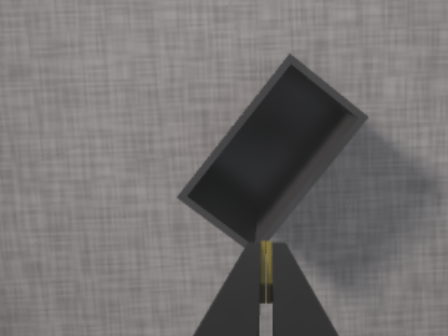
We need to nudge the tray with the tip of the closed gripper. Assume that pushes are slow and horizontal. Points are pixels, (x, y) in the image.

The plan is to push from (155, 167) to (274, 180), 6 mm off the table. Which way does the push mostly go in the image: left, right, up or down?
right

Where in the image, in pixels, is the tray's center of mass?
(271, 147)

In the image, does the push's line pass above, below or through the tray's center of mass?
Below it

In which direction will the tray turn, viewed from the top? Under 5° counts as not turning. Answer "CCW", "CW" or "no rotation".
CCW
